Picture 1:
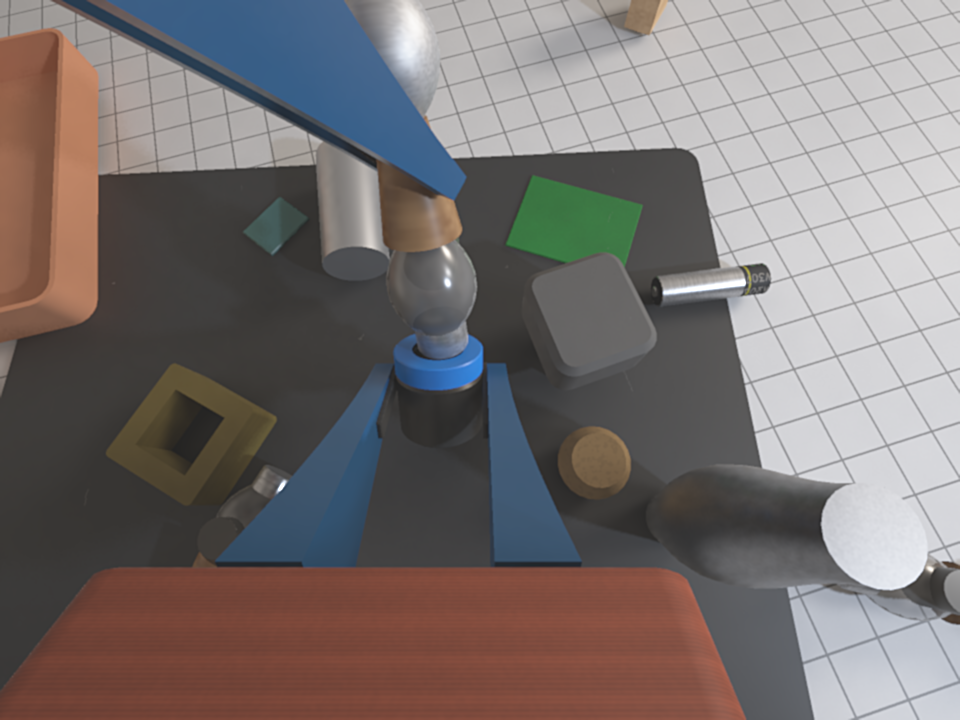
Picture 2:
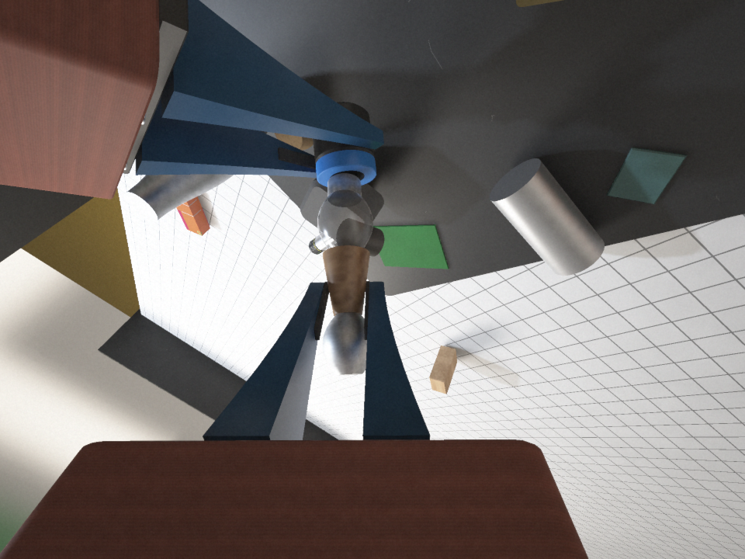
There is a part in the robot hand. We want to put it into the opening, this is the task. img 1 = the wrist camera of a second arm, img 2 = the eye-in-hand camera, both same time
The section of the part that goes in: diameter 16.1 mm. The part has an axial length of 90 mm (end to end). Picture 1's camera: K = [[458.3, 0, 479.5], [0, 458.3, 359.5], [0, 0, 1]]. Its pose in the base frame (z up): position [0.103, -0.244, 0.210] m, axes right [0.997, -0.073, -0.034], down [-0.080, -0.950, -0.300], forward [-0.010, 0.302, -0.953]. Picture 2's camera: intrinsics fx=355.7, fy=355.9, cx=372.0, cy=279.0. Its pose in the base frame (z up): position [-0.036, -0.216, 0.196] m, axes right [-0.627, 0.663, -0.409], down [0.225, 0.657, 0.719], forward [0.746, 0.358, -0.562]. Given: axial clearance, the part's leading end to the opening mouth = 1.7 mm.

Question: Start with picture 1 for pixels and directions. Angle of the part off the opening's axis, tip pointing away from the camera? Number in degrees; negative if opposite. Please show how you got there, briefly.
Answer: If it were straight, the part would be seen about 64° from end-on
It's seen about 54° from end-on
Its rear end leans 64 - 54 = 10° nearer to the camera, so its tip points further from the camera
Answer: 10
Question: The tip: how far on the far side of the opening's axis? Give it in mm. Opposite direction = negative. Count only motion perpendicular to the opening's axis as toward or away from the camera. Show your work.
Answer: Picture 1: tip at [443, 344], opening at [438, 348]
Picture 2: tip at [344, 182], opening at [347, 177]
Let g be the gap along the axis, d the offset away from picture 1's camera, and s the offset to the right in picture 1
s ≈ 1.7 mm
In picture 1 it looks 1.2 mm out along the axis: 0.89 g + 0.45 d = 1.2
In picture 2 it looks -1.6 mm across the axis (right is positive): 0.82 d - 0.57 s = -1.6
Solving: g = 1.7 mm, d = -0.8 mm
Answer: -0.8
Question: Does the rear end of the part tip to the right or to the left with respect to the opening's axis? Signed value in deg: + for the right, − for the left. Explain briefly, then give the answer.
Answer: Tip at [443, 344]
50 mm back along its center line: [413, 186]
If it were straight, that would be at [436, 176]
The difference has a component of 23.4 px to the left
At about 3.87 px/mm, that's 23.4 / 3.87 = 6.0 mm
Its rear end leans asin(6.0 / 50) = 7° that way, so its tip points to the right
Answer: -7
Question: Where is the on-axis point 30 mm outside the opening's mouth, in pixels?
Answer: [434, 256]
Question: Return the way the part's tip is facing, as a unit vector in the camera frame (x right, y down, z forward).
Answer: [0.10, 0.77, 0.63]
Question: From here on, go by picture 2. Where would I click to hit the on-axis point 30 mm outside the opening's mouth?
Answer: [354, 238]
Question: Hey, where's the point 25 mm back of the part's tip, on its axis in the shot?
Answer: [345, 229]
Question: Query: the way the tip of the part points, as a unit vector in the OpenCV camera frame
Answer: [-0.05, -0.95, 0.29]
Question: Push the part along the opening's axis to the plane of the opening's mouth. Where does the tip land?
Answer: [343, 178]
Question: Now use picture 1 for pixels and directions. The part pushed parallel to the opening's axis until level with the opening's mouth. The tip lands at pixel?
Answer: [443, 349]
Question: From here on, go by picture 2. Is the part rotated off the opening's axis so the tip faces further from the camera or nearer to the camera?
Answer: Further
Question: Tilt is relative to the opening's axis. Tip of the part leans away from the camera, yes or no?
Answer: Yes
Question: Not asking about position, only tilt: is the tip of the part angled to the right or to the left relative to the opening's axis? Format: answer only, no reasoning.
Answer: Right
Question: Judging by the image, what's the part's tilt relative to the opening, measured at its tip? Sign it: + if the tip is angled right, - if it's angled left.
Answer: 4°
